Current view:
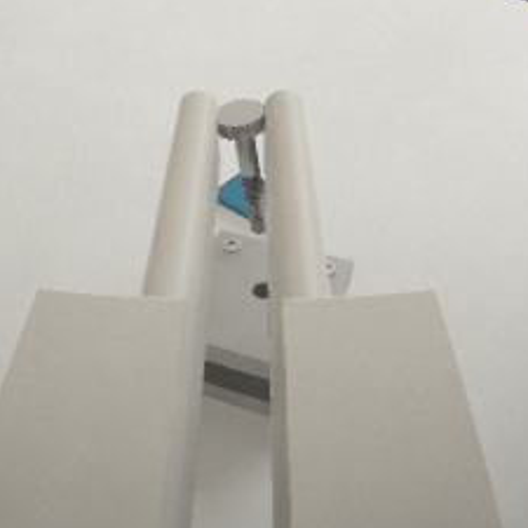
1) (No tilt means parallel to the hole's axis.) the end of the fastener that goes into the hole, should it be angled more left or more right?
left
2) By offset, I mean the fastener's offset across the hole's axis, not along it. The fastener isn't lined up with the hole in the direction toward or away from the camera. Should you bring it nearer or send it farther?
Farther
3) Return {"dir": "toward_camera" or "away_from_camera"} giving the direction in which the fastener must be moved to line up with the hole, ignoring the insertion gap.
{"dir": "away_from_camera"}
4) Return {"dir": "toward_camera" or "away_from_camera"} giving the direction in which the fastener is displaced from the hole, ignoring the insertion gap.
{"dir": "toward_camera"}
